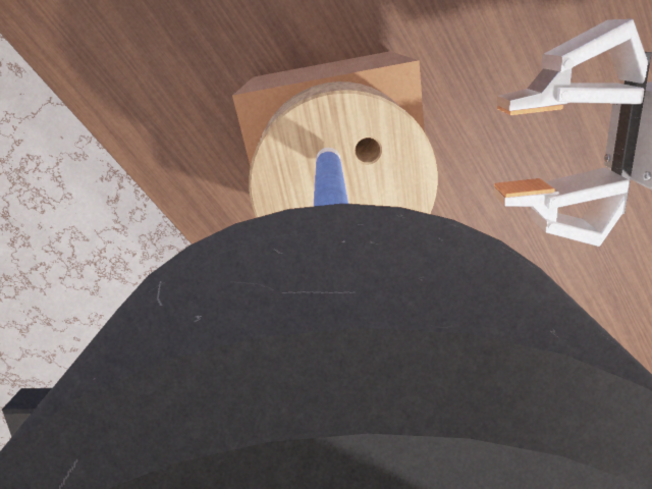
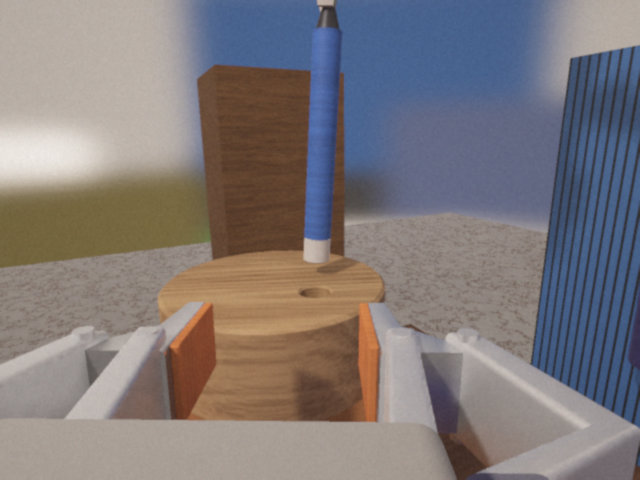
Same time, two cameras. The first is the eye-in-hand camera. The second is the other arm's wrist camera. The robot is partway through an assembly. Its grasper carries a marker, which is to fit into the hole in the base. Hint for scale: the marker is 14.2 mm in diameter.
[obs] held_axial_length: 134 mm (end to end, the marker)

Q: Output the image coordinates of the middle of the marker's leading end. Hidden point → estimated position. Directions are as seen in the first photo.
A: (328, 159)
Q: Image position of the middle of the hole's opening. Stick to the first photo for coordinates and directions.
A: (367, 150)
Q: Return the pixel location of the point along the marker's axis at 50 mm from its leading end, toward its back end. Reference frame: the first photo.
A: (329, 180)
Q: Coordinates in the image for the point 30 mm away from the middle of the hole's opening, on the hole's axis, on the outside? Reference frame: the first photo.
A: (373, 164)
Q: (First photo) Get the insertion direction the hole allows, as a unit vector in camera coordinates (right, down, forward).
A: [-0.03, -0.43, 0.90]
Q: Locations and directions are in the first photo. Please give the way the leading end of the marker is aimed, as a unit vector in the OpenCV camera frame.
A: [-0.01, -0.37, 0.93]
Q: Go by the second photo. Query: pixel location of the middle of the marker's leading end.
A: (316, 260)
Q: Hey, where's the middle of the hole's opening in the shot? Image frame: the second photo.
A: (315, 291)
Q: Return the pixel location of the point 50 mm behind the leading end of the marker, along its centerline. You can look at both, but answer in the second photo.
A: (320, 168)
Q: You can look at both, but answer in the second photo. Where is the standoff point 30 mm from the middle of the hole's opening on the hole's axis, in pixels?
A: (314, 232)
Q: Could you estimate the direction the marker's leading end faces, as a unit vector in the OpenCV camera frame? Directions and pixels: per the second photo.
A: [-0.05, 0.97, 0.24]
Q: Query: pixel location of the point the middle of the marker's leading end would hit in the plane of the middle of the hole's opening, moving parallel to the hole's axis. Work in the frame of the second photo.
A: (316, 274)
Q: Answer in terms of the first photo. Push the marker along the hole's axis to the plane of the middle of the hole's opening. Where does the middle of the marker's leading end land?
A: (327, 155)
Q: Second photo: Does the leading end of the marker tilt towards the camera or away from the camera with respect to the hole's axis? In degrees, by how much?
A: towards, 1°
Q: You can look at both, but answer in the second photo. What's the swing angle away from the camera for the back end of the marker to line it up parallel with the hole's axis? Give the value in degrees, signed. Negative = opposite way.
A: -1
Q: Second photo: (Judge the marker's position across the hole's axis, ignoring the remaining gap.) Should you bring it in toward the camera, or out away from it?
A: In toward the camera
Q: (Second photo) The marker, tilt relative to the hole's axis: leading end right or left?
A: left
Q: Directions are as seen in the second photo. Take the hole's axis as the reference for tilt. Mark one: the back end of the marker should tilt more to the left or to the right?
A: left
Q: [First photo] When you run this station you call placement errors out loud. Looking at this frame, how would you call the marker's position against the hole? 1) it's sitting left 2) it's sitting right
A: 1
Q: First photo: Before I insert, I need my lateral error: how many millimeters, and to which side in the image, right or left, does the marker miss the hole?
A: 23.8 mm, left
